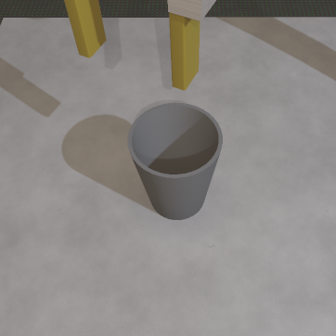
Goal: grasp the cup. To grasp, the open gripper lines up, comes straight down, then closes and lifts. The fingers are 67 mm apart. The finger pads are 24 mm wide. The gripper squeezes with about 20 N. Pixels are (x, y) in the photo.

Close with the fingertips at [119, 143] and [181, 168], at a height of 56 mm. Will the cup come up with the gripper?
Yes.
